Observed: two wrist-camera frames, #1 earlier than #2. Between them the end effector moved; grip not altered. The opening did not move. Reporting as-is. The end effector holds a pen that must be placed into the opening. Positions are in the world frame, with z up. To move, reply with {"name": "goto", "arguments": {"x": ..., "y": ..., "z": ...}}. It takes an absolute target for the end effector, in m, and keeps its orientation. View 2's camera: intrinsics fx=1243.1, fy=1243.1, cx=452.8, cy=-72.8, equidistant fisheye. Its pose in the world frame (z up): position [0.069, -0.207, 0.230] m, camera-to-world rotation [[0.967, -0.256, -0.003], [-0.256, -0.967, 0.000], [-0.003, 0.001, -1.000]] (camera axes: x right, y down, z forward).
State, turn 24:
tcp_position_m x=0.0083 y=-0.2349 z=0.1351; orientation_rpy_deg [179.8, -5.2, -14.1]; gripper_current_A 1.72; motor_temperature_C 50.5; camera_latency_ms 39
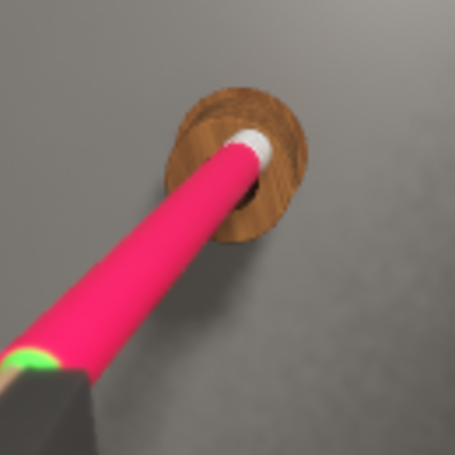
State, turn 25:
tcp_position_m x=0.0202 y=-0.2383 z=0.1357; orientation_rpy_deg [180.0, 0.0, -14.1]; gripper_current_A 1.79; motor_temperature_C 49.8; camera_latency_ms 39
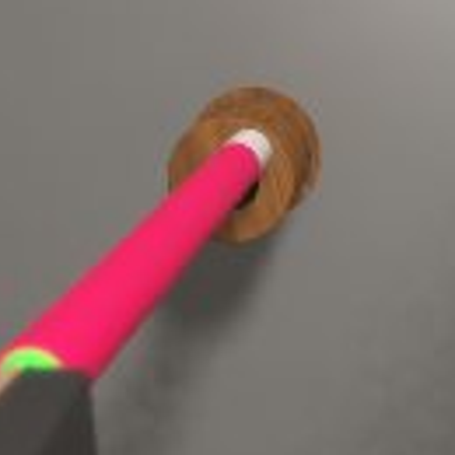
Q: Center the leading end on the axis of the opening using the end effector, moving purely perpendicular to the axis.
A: {"name": "goto", "arguments": {"x": 0.0142, "y": -0.2433, "z": 0.1357}}
